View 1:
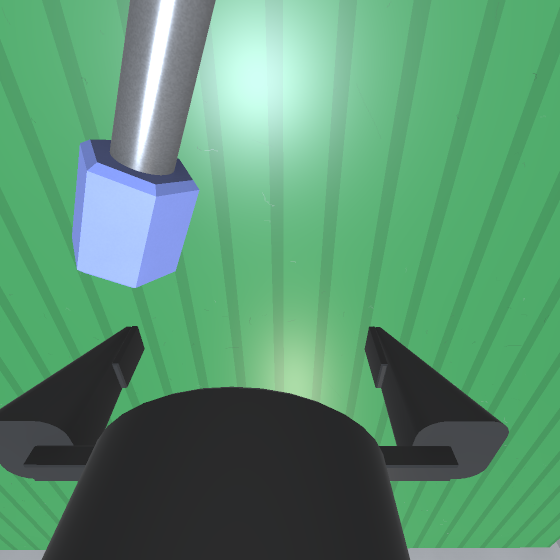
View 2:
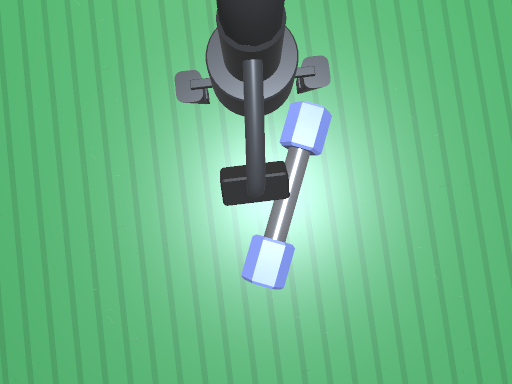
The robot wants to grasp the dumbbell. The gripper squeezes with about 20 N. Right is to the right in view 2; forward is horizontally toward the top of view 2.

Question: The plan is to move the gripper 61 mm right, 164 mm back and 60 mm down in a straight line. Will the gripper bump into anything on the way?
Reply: Yes.
